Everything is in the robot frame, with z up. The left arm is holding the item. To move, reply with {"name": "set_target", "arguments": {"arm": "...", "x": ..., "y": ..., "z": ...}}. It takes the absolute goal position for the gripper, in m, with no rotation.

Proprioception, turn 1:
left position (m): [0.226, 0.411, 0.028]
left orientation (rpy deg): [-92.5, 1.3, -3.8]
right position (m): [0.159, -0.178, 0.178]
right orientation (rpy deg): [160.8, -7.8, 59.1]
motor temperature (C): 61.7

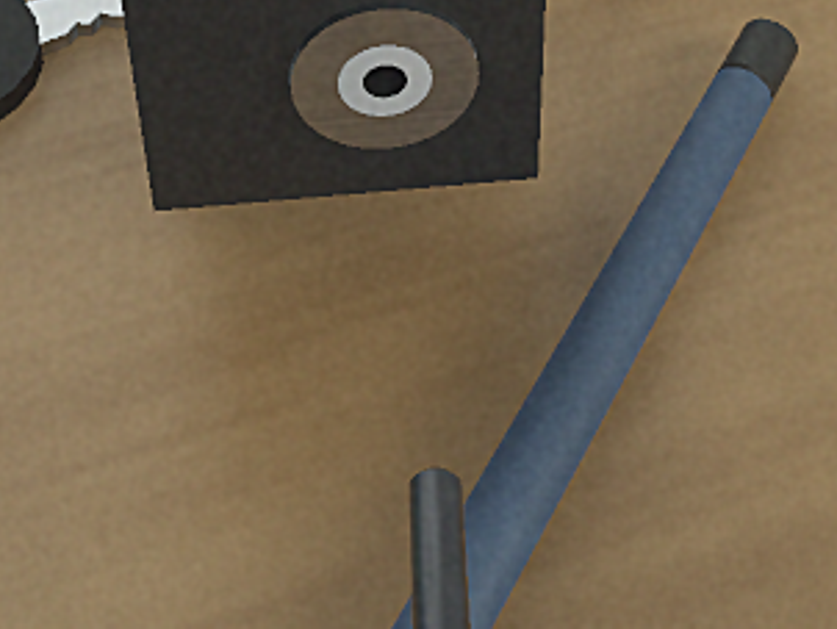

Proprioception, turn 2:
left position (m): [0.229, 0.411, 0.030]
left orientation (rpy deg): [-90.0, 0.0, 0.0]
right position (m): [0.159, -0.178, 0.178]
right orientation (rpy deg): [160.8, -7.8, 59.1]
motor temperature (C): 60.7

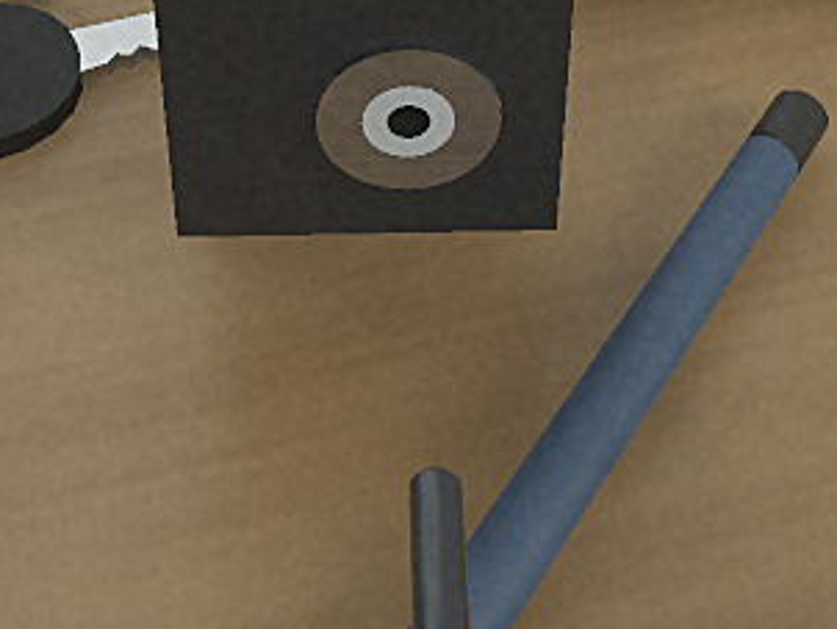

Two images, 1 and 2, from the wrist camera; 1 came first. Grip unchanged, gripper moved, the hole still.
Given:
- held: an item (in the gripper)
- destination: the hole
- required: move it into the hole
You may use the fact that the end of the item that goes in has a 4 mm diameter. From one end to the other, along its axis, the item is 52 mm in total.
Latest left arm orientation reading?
[-90.0, 0.0, 0.0]
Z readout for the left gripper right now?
0.030 m
